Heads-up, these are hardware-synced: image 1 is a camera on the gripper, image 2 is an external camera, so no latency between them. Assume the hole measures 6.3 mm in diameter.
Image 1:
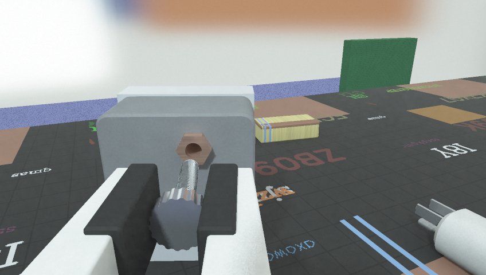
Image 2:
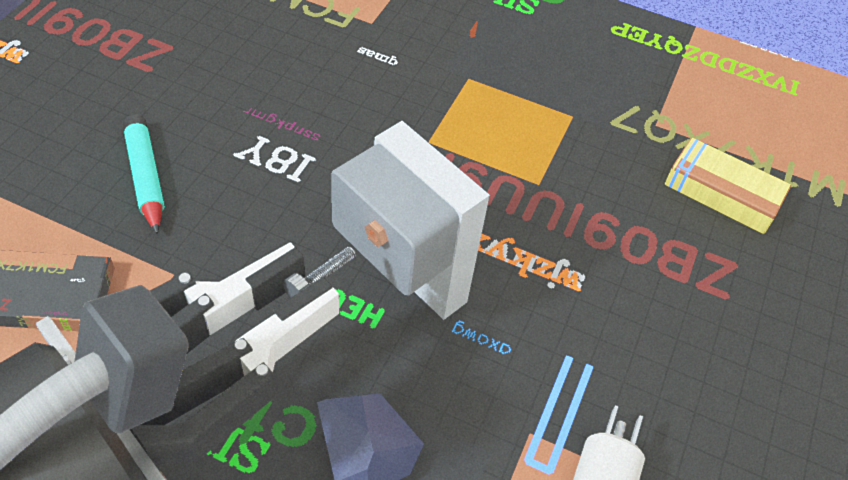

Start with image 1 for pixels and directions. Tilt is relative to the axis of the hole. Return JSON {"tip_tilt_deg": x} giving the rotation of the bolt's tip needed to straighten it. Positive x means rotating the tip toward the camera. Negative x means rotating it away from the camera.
{"tip_tilt_deg": 4}
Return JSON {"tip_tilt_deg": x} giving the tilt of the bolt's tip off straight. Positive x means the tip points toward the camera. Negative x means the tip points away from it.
{"tip_tilt_deg": -4}
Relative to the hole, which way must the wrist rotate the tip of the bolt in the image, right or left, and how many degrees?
Right, 2 degrees
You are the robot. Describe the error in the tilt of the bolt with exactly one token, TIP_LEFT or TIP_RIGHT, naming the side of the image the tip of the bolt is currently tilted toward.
TIP_LEFT
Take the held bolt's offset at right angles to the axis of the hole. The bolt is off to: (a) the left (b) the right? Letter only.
b
